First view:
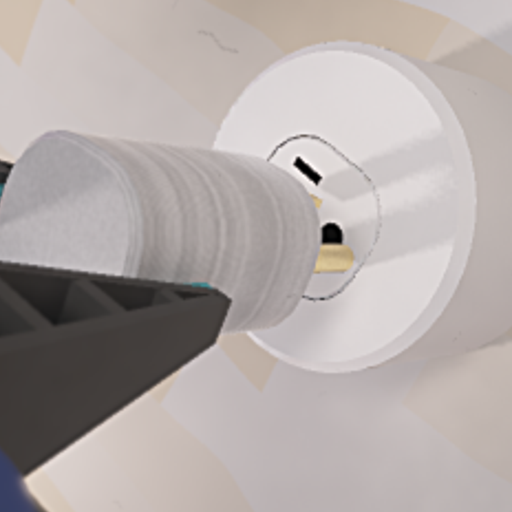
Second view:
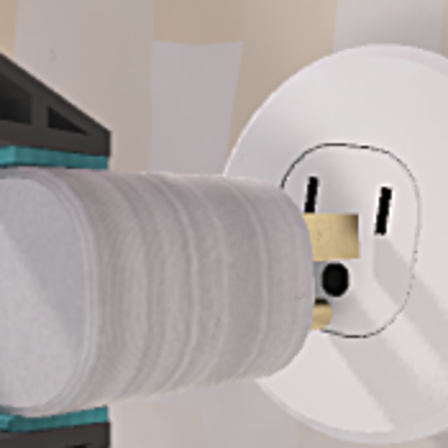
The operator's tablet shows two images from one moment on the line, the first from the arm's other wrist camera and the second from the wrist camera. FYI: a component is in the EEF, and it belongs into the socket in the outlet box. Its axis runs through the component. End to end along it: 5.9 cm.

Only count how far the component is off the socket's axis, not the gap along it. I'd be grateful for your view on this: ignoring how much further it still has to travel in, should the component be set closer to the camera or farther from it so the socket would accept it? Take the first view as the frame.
farther

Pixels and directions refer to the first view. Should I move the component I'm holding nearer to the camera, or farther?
I should move it farther.

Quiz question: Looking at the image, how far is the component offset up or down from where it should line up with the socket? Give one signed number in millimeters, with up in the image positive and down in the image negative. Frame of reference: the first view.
-4.3 mm

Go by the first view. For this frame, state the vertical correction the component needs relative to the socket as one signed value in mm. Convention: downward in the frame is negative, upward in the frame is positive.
+4.3 mm

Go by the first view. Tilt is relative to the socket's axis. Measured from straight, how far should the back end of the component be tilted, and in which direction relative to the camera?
2.0°, away from the camera

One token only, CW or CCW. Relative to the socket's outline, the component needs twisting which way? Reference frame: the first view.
CW

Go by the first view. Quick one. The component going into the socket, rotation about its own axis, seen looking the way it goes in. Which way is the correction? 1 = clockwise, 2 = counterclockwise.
1
